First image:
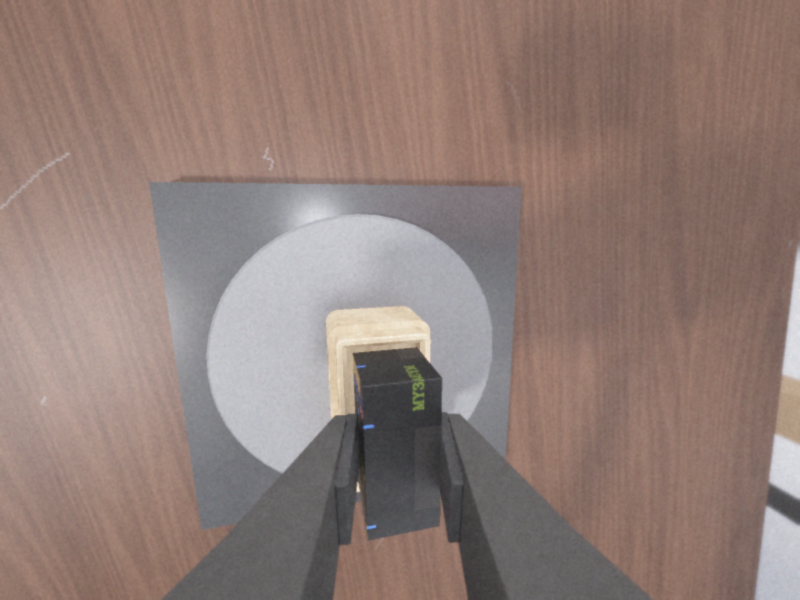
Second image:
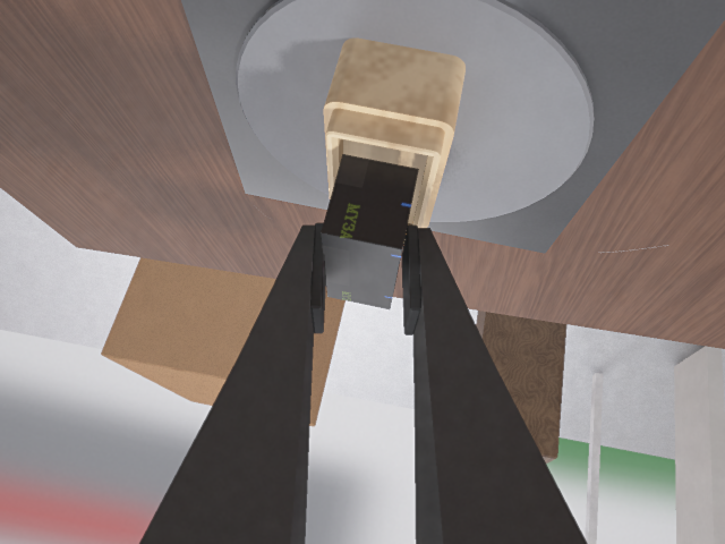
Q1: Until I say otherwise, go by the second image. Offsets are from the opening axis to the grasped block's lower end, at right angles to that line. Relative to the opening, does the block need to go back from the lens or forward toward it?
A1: Forward toward the lens, 1.0 mm.
